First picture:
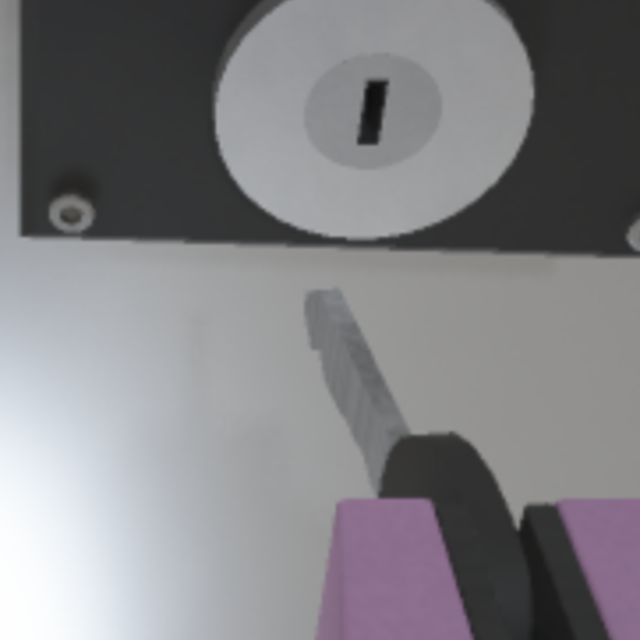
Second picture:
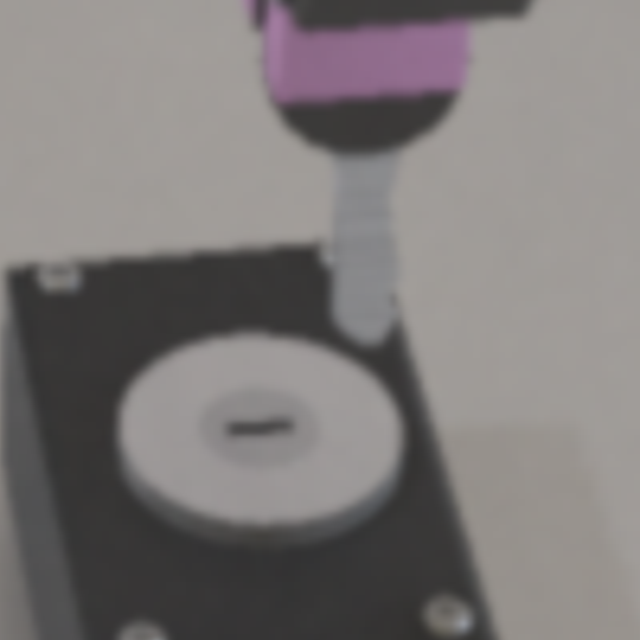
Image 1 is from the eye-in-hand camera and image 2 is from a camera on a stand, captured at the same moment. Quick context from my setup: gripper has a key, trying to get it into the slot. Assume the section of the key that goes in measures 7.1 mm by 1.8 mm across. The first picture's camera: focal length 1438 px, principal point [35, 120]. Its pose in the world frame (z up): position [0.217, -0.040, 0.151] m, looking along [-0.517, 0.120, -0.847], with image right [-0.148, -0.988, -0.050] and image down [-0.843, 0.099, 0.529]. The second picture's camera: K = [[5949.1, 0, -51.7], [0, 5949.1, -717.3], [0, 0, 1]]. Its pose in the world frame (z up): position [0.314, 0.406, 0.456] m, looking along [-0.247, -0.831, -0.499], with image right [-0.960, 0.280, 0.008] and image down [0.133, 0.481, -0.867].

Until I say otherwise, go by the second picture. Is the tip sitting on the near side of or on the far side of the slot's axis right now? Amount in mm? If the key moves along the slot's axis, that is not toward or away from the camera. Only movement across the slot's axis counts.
Near side, 4.1 mm
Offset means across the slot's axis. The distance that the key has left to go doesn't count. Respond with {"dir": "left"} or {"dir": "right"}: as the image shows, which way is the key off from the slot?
{"dir": "right"}
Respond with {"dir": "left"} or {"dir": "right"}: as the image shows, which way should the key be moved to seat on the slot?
{"dir": "left"}
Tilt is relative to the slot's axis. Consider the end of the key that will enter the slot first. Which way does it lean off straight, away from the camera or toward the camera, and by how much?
Toward the camera, 9°
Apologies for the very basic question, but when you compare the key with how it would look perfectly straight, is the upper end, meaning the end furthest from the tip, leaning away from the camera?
Yes
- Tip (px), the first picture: [314, 300]
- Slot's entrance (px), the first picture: [372, 112]
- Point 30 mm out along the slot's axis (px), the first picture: [429, 313]
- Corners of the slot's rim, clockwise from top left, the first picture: [366, 79], [388, 79], [378, 145], [356, 144]
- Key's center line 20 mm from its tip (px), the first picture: [388, 458]
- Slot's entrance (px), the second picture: [260, 428]
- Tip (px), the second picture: [368, 338]
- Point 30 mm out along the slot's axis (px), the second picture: [270, 207]
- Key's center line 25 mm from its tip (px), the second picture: [365, 126]
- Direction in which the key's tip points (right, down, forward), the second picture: [0.03, 0.94, 0.35]
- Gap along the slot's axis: 16.6 mm
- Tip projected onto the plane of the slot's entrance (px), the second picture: [361, 460]
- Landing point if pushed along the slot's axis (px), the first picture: [295, 194]
